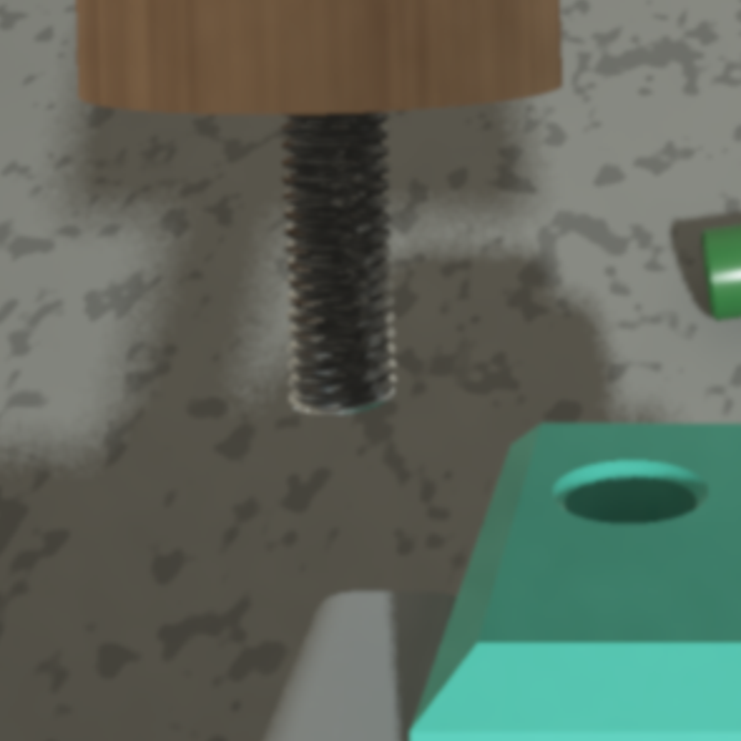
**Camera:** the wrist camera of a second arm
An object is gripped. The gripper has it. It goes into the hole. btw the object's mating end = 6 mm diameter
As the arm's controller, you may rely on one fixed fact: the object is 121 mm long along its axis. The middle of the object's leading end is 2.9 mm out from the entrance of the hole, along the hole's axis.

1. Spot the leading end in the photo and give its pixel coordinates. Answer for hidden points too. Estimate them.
(343, 397)

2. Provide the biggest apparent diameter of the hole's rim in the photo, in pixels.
133 px

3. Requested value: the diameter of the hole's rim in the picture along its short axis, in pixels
54 px

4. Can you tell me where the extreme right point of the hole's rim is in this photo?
(695, 486)

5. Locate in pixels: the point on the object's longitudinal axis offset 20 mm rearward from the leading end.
(333, 48)

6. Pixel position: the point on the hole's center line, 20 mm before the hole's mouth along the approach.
(630, 106)

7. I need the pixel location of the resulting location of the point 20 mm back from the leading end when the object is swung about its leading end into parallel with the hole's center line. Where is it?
(337, 47)

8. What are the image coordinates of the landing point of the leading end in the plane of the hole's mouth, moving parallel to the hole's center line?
(343, 447)

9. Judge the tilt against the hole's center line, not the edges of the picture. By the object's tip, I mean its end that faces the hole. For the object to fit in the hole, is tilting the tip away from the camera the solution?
No

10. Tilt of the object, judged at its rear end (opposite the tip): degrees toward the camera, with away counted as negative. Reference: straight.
3.1°

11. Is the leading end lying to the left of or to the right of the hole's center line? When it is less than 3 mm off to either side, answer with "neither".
Left

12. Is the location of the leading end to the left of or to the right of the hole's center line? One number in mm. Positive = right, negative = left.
-15

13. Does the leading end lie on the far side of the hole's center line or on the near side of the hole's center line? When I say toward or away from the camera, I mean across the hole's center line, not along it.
Far side

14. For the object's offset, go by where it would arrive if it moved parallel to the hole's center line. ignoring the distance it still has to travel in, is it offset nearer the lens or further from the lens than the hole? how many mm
further from the lens, 9 mm
